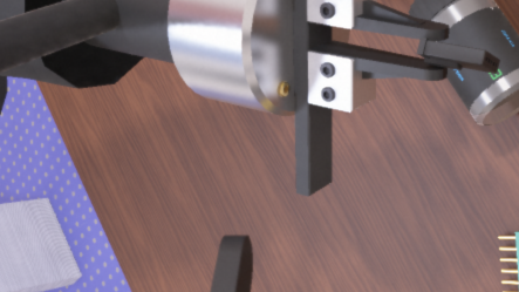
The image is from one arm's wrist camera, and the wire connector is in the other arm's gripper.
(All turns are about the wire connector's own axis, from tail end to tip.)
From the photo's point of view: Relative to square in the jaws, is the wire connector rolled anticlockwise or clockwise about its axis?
Clockwise

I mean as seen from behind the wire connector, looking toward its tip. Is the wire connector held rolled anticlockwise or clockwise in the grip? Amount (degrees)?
26° anticlockwise

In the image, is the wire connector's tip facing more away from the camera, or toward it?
Toward

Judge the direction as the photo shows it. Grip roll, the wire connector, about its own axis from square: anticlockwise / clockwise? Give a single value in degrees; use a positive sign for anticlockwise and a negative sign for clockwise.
-26
